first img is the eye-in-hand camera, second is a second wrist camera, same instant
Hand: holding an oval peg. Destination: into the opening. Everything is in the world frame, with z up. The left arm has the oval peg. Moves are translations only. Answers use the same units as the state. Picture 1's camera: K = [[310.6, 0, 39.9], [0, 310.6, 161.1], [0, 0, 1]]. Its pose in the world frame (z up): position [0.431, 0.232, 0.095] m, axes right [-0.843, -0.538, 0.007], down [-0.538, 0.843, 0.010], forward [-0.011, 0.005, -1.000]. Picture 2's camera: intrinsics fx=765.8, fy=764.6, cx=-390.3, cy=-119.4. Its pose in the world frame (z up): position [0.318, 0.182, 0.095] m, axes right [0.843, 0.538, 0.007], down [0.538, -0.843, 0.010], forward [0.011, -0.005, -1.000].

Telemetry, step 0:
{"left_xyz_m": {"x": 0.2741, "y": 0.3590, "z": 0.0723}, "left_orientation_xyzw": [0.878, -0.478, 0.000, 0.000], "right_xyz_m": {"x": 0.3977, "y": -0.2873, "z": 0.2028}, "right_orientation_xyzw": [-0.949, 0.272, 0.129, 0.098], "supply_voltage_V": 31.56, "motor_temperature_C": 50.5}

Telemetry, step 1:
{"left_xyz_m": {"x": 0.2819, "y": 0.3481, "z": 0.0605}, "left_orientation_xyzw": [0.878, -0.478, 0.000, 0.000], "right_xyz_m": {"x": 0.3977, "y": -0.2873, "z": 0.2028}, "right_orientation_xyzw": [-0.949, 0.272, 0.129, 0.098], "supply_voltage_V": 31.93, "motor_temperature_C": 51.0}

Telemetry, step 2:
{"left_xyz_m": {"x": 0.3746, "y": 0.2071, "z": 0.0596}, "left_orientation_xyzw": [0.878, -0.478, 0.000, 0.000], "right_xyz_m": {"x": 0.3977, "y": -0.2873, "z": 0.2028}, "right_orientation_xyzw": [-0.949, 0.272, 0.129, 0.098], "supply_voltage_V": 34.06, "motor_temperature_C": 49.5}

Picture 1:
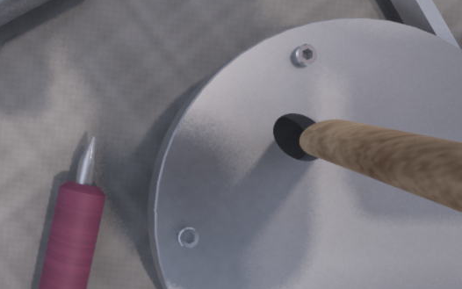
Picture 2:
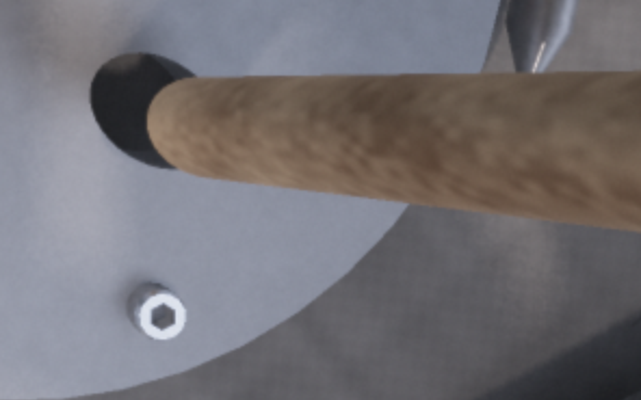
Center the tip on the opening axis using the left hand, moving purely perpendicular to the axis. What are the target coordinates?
{"x": 0.3756, "y": 0.2070, "z": 0.0596}
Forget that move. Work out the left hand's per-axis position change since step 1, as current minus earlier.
{"x": 0.0927, "y": -0.1410, "z": -0.0009}
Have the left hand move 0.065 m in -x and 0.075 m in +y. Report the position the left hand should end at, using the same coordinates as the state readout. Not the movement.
{"x": 0.3096, "y": 0.2821, "z": 0.0596}
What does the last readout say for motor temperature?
49.5 C
